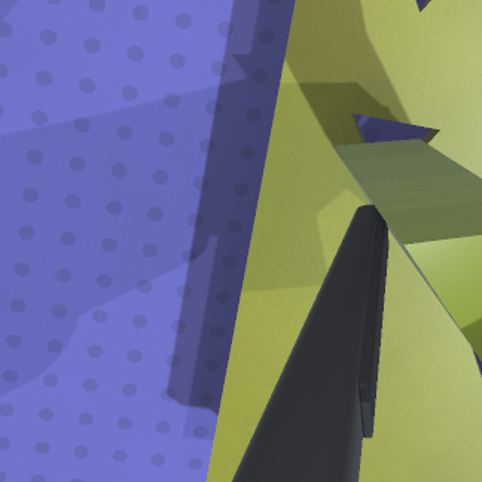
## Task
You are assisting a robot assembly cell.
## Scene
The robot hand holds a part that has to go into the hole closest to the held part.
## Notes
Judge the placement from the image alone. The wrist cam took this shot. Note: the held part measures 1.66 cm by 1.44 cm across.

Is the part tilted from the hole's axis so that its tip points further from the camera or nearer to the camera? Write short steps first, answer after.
Tip at (377, 167)
50 mm back along its center line: (454, 248)
If it were straight, that would be at (384, 296)
The difference has a component of 35.4 px nearer to the camera
At about 7.88 px/mm, that's 35.4 / 7.88 = 4.5 mm
Its back end leans asin(4.5 / 50) = 5° that way, so its tip points further from the camera
=> Further
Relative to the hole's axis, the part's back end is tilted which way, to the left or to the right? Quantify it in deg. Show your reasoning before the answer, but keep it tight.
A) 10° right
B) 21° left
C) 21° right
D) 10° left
Tip at (377, 167)
50 mm back along its center line: (454, 248)
If it were straight, that would be at (384, 296)
The difference has a component of 73.7 px to the right
At about 8.5 px/mm, that's 73.7 / 8.5 = 8.7 mm
Its back end leans asin(8.7 / 50) = 10° that way, so its tip points to the left
=> A
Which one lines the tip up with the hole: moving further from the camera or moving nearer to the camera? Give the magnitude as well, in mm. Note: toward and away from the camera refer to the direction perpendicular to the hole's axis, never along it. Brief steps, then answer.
Tip at (377, 167), hole at (391, 146)
Gap along the axis ≈ 2.0 mm
Pushed straight in, it lands at (377, 164)
Its miss has a component of 16.2 px further from the camera
Scale that way ≈ 5.04 px/mm
Offset = 16.2 / 5.04 = 3.2 mm
=> Nearer, 3.2 mm
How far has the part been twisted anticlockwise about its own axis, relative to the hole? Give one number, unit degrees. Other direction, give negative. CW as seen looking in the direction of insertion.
+14
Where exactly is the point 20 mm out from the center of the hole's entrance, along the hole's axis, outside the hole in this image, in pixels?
(395, 180)
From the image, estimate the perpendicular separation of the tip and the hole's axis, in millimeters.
4.4 mm
